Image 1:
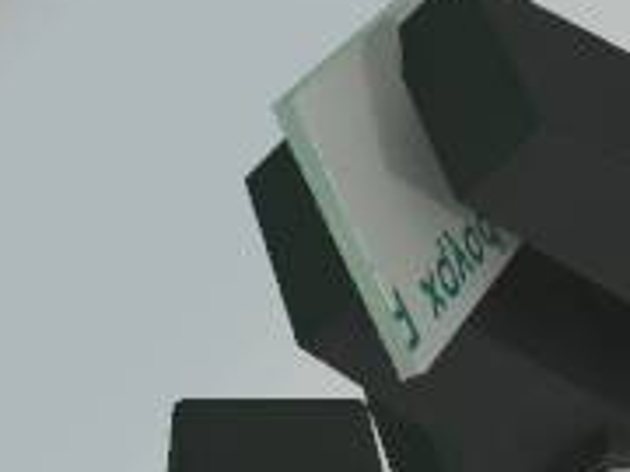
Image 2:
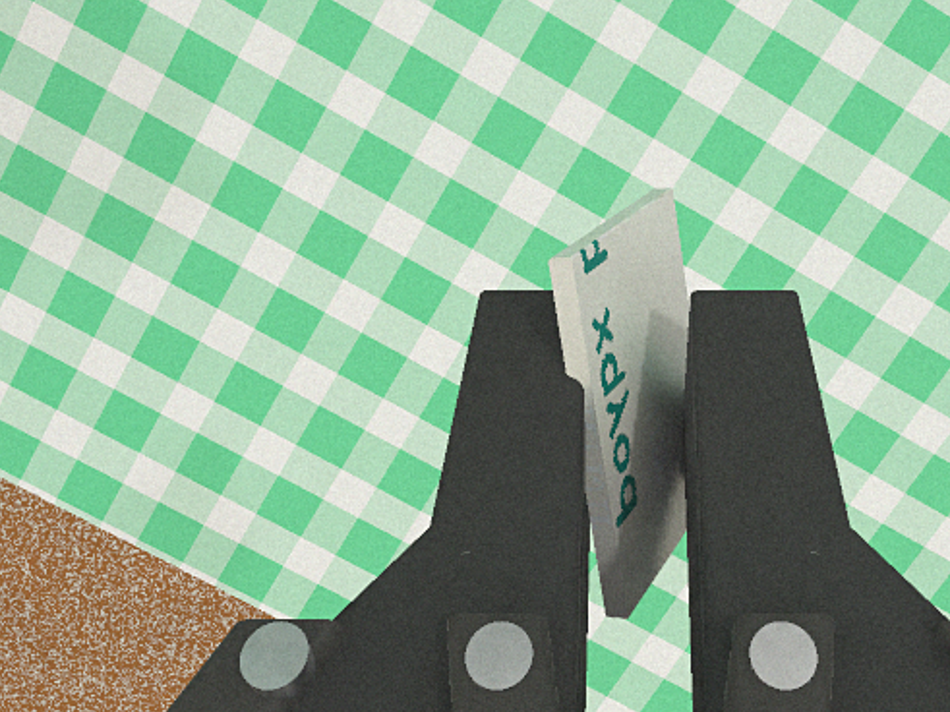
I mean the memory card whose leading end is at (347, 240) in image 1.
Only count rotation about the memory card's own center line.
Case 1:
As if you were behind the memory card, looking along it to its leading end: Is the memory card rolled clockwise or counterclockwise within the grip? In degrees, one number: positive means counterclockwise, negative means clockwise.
+21.8
